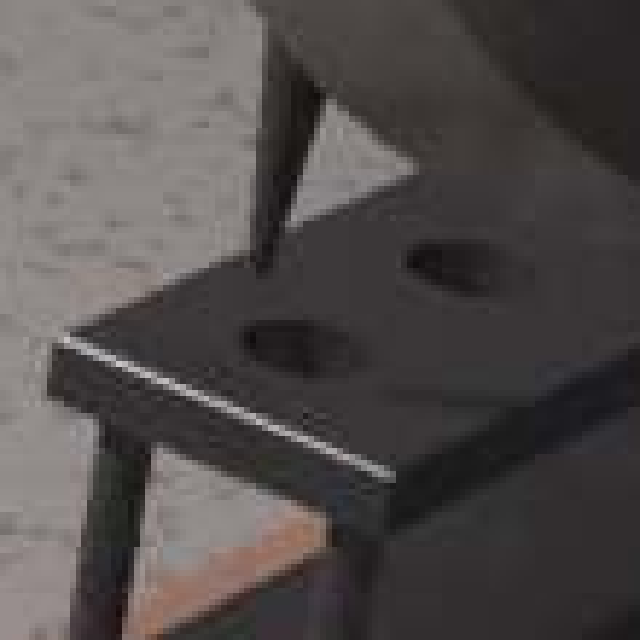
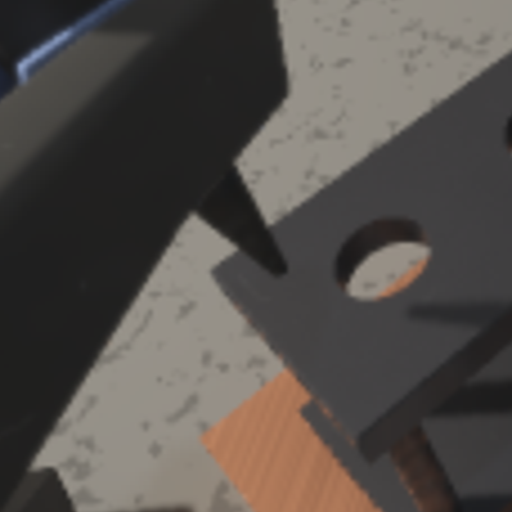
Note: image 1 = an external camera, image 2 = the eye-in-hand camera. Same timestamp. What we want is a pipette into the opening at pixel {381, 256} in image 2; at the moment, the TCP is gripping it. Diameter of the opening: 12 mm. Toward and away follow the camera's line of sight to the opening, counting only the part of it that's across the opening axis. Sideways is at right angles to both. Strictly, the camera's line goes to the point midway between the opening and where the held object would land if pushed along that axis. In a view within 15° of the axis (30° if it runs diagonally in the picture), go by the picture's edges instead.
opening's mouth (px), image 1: (307, 348)
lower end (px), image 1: (258, 270)
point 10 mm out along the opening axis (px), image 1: (325, 243)
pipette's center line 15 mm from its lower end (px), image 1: (288, 118)
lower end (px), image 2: (280, 269)
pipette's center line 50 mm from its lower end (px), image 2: (84, 34)
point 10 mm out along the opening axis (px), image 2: (360, 211)
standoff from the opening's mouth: 11 mm
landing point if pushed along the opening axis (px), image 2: (307, 316)
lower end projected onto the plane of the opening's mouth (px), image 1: (239, 383)
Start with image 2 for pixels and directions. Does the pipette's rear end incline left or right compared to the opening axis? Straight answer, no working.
left
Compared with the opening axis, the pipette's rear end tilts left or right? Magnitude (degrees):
left, 5°
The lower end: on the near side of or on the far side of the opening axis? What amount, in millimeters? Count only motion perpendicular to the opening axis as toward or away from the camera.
near side, 2 mm
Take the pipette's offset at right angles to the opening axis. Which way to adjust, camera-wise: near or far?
Far.
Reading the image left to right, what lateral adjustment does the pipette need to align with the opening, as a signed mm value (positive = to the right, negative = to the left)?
+11 mm
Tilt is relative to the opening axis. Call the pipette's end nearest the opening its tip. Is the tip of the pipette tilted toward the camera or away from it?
away
